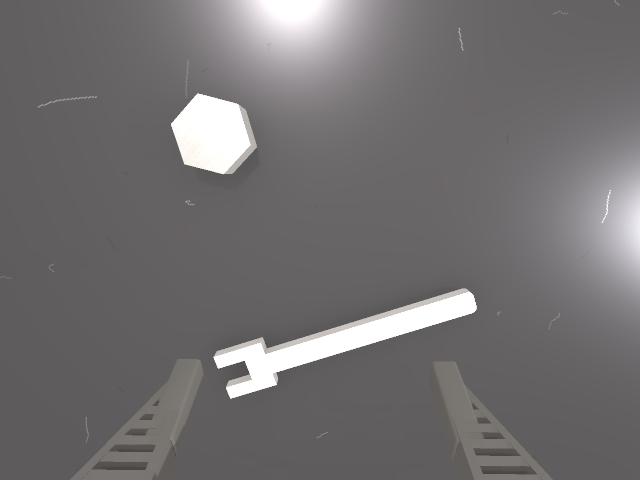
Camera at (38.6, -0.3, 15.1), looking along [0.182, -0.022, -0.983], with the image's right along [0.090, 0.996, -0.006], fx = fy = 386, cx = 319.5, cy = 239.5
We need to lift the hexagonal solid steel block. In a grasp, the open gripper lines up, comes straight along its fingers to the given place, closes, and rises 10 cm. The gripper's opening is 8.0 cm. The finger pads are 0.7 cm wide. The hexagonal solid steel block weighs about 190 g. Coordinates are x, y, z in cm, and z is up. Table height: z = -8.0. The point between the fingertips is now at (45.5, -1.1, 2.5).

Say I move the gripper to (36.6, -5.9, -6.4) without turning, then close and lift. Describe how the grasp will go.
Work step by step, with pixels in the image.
Open fingertips: (140, 139) and (288, 140)
Their height above the table: 1.6 cm
Way in: clear.
The fingers overlap it by 0.6 cm from their tips.
Width at the pads: 3.9 cm
Once gripped, the pads press on it about 10° from head-on.
Weight: about 190 g
Center of mass: (216, 136)
The pads can hold that.
Answer: It's held firmly, and lifts cleanly.
